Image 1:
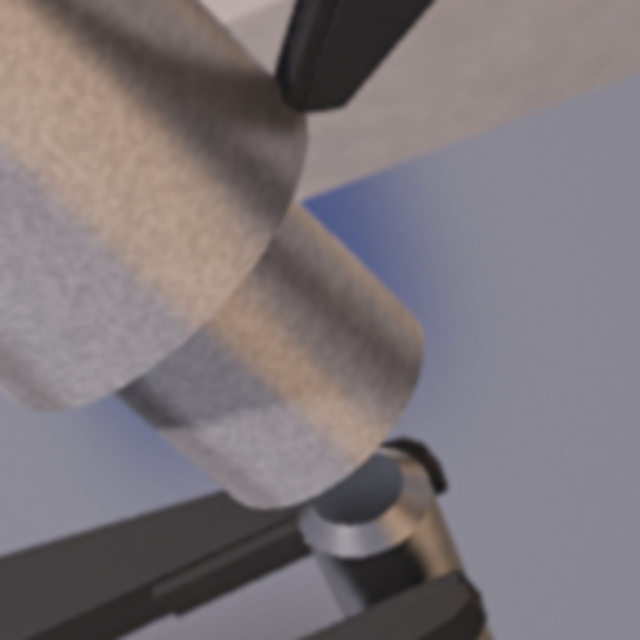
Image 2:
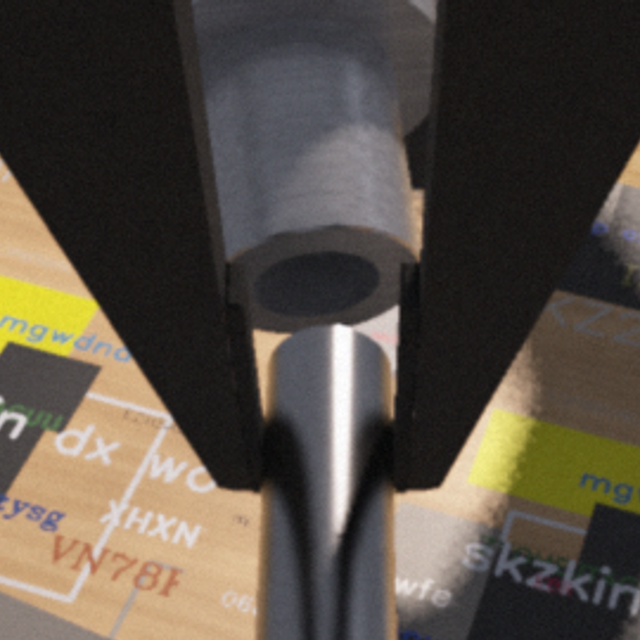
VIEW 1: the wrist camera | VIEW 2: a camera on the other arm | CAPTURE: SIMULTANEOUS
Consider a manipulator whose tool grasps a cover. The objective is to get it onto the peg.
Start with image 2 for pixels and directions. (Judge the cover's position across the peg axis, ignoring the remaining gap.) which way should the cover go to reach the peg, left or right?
right
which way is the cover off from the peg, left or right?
left
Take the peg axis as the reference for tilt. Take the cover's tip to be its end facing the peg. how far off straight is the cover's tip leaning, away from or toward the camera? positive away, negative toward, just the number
+20°
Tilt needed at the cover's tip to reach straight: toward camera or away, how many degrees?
Toward, 20°
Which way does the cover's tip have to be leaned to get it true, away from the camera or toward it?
Toward
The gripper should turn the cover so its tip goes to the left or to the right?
So the tip goes to the left.
